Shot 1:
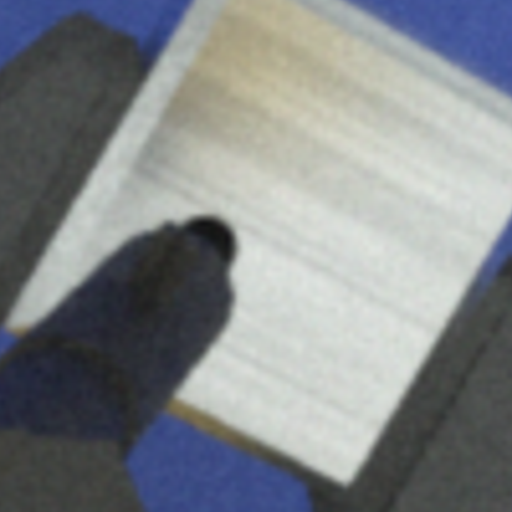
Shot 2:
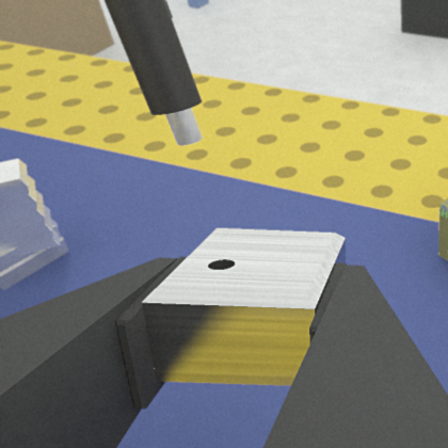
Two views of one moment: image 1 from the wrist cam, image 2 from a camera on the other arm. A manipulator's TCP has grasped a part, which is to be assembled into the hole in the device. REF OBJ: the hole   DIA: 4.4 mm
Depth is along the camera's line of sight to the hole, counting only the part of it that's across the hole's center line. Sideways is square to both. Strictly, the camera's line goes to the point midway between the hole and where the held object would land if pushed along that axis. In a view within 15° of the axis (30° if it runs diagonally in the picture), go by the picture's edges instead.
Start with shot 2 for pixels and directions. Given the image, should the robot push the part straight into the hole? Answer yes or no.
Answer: No. Swing the part's rear end 13.1° right, pivoting on its tip. Move the part 2 mm right and 3 mm towards the camera. Then push it straight in.
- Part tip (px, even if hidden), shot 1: (185, 274)
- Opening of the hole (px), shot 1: (204, 247)
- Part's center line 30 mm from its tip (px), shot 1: (63, 407)
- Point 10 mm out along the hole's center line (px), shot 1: (212, 281)
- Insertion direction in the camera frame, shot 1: [-0.26, -0.25, 0.93]
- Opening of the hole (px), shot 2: (221, 264)
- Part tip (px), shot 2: (190, 141)
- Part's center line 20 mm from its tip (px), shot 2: (136, 5)
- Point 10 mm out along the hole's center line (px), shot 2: (214, 208)
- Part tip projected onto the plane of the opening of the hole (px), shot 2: (205, 260)
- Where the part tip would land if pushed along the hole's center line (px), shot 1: (171, 204)
